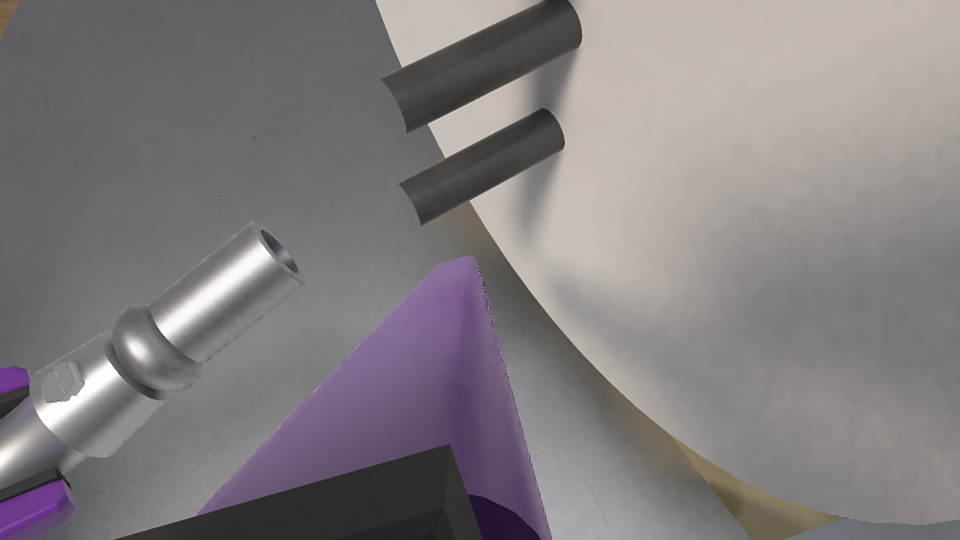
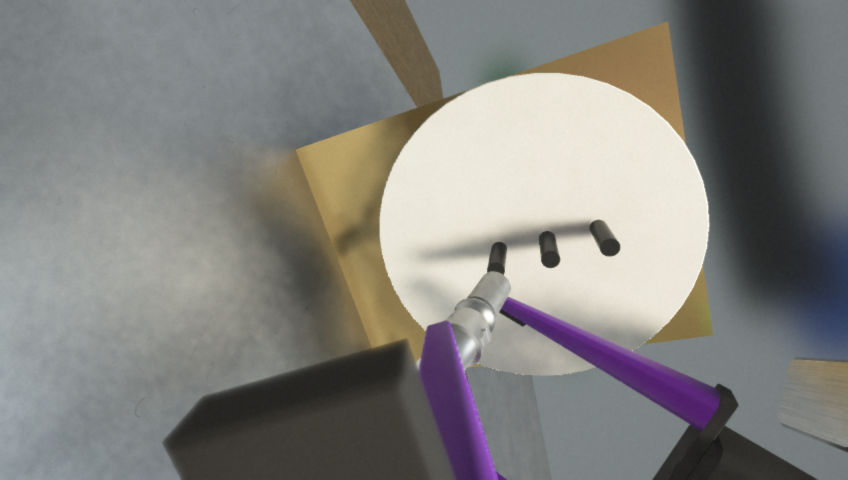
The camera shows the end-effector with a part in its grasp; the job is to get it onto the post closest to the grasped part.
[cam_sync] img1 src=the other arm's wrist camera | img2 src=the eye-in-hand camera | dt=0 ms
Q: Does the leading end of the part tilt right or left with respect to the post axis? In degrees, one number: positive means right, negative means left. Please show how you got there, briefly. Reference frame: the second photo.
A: Leading end at (495, 285)
30 mm back along its center line: (472, 320)
If it were straight, that would be at (491, 316)
The difference has a component of 18.1 px left
At about 2.48 px/mm, that's 18.1 / 2.48 = 7.3 mm
Its rear end leans asin(7.3 / 30) = 14° that way, so its leading end points right
Answer: 14
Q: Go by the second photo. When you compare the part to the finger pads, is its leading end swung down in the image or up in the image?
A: Up
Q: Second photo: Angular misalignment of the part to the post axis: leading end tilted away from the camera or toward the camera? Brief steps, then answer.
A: Leading end at (495, 285)
30 mm back along its center line: (472, 320)
If it were straight, that would be at (491, 316)
The difference has a component of 9.2 px away from the camera
At about 2.16 px/mm, that's 9.2 / 2.16 = 4.3 mm
Its rear end leans asin(4.3 / 30) = 8° that way, so its leading end points toward the camera
Answer: Toward
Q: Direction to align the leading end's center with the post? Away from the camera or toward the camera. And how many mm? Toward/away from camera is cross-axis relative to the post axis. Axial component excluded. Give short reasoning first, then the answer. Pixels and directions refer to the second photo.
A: The second photo: leading end at (495, 285), post at (495, 270)
The first photo: leading end at (280, 251), post at (407, 206)
Let g be the gap along the axis, d the offset away from the second photo's camera, and s the offset to the right in the second photo
s ≈ 1.1 mm
In the second photo it looks 6.6 mm out along the axis: 0.39 g + 0.92 d - 0.01 s = 6.6
In the first photo it looks 24.4 mm out along the axis: 0.98 g - 0.03 d - 0.2 s = 24.4
Solving: g = 25.0 mm, d = -3.4 mm
Answer: Away, 3.4 mm
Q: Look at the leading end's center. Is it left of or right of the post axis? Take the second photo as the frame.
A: Right
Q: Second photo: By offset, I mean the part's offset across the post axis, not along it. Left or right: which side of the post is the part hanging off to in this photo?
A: right
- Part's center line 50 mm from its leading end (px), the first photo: (64, 422)
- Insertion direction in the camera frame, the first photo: [0.84, -0.48, 0.25]
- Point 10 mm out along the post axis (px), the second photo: (494, 278)
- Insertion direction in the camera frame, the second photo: [0.22, -0.32, 0.92]
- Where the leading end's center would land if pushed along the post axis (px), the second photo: (498, 265)
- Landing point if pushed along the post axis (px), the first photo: (399, 189)
